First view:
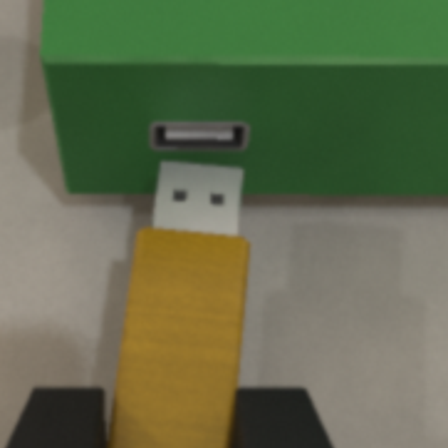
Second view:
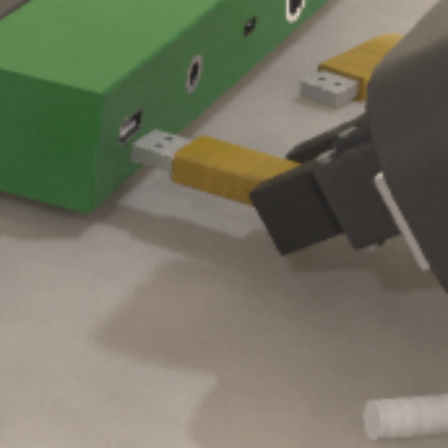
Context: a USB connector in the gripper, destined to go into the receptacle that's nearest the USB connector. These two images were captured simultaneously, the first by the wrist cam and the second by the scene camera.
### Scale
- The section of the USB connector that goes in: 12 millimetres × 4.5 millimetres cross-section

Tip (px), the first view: (201, 172)
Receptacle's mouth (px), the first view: (199, 136)
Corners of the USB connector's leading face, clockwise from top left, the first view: (160, 159), (244, 167), (241, 185), (160, 177)
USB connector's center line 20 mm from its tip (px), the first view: (187, 296)
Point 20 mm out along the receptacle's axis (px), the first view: (200, 261)
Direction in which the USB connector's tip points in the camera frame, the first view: [0.11, -0.93, 0.36]
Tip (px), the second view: (142, 144)
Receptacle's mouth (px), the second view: (130, 126)
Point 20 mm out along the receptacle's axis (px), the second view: (207, 146)
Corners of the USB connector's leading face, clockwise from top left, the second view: (131, 143), (154, 128), (153, 145), (129, 160)
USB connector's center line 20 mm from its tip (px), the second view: (215, 166)
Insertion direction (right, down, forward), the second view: [-0.92, -0.24, 0.31]
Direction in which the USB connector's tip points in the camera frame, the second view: [-0.87, -0.28, 0.40]
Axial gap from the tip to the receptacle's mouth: 3.3 mm
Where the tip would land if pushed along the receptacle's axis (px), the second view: (129, 141)
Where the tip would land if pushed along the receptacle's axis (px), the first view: (201, 153)

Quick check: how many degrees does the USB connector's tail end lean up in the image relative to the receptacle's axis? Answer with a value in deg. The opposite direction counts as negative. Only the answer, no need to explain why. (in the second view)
-2

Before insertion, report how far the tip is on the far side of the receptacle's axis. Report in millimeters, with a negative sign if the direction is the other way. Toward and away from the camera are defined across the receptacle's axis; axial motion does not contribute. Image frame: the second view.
2.1

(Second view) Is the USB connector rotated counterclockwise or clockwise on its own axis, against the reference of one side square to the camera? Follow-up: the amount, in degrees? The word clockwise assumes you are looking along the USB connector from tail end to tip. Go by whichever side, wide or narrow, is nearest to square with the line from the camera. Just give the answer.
25° counterclockwise

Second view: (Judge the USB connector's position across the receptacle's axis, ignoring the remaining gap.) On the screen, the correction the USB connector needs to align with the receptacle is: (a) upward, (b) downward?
(a) upward

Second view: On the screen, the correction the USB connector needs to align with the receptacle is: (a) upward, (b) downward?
(a) upward

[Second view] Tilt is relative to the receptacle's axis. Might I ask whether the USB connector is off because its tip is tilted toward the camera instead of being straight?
No

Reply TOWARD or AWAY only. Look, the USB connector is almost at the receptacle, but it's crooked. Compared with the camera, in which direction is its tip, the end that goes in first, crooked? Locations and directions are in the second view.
AWAY

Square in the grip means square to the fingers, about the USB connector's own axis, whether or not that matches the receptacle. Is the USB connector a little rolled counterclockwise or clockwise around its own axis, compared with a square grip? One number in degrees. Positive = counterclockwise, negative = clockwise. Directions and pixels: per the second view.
0
